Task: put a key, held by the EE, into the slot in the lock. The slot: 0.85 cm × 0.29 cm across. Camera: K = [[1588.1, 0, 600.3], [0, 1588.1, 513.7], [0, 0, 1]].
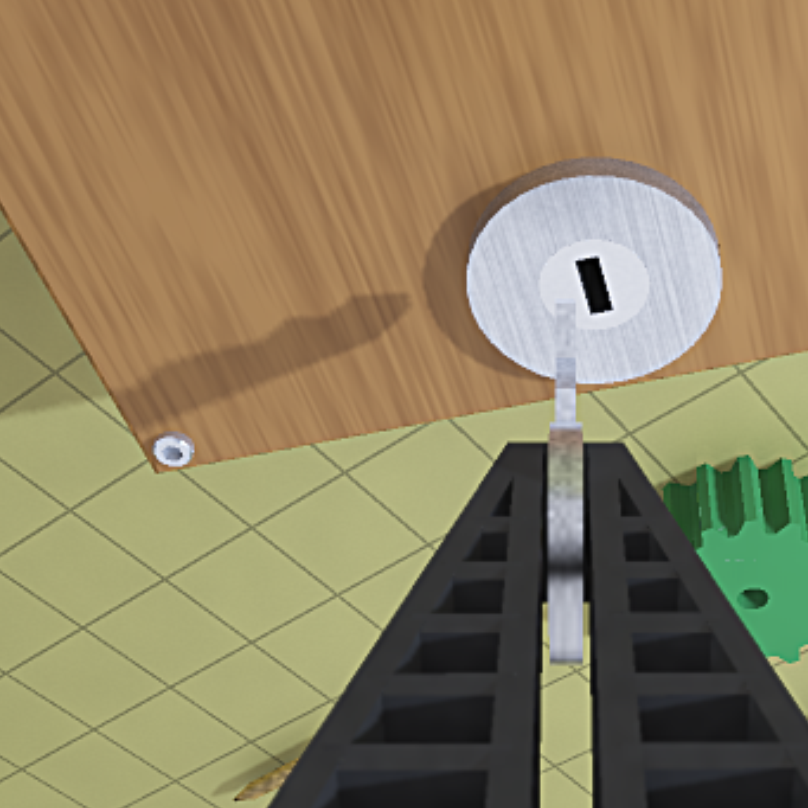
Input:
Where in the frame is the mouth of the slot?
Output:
x=594, y=285

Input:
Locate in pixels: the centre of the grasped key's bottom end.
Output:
x=565, y=307

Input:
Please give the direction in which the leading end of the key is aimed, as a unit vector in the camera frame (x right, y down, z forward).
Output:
[-0.02, -0.70, 0.71]

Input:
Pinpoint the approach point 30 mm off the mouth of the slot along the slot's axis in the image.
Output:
x=598, y=448

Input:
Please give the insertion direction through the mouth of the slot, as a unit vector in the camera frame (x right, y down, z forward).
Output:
[-0.02, -0.70, 0.71]

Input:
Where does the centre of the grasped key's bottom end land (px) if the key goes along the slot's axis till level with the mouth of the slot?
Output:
x=565, y=255

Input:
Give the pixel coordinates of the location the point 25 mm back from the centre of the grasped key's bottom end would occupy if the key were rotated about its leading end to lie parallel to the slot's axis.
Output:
x=565, y=450

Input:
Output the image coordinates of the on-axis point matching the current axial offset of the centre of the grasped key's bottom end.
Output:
x=595, y=337

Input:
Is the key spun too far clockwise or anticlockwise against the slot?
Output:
clockwise

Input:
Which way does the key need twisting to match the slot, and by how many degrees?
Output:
Counterclockwise, 13.8°

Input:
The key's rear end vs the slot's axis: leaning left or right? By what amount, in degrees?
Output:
0.0°

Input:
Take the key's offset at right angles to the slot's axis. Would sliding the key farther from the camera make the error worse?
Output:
No

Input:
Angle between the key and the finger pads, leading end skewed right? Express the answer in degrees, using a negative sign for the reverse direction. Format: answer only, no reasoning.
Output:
0.0

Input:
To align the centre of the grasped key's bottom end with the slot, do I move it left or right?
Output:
Right

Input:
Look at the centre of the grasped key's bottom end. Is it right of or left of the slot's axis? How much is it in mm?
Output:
3.5 mm left
